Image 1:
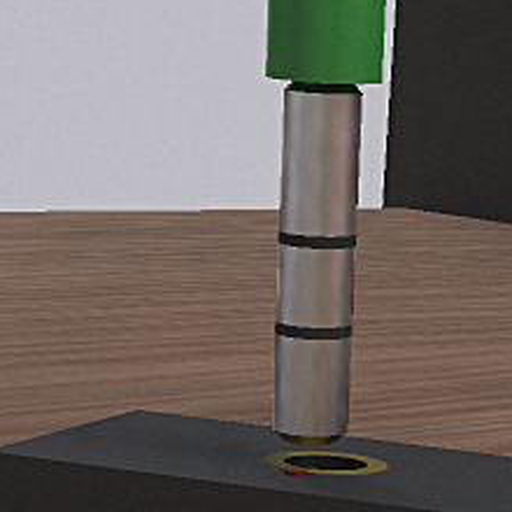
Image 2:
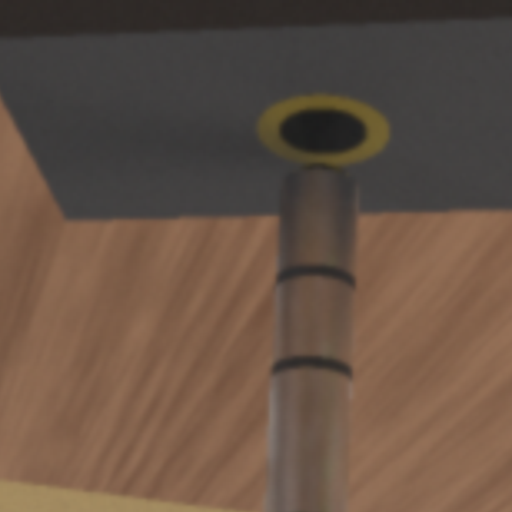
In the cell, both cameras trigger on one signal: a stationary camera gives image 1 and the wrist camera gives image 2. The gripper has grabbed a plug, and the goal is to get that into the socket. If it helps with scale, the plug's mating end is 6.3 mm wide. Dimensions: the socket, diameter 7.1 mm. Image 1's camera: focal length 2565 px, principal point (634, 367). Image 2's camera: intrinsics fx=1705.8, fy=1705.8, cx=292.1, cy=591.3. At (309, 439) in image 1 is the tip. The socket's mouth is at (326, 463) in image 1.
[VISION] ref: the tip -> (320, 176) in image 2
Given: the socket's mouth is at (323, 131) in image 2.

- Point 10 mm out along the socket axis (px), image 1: (333, 346)
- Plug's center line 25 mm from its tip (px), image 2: (307, 474)
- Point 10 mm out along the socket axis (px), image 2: (318, 246)
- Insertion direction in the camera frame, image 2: [0.04, -0.96, 0.27]
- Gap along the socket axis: 2.3 mm
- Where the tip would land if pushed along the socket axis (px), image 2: (321, 150)
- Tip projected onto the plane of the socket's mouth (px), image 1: (307, 467)

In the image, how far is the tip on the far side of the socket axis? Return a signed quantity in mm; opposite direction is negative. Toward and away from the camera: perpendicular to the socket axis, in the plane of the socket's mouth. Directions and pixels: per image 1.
-2.4

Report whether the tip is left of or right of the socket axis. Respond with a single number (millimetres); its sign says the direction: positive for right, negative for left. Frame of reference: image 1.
-1.5

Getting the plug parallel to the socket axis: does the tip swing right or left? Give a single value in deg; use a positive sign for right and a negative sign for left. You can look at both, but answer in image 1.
-1

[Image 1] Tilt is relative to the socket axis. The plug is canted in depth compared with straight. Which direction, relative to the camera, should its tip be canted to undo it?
Toward the camera

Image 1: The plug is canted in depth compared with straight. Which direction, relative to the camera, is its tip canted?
Away from the camera

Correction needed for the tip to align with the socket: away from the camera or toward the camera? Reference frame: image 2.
Toward

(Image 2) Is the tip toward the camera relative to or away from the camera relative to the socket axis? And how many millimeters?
Away, 2.9 mm
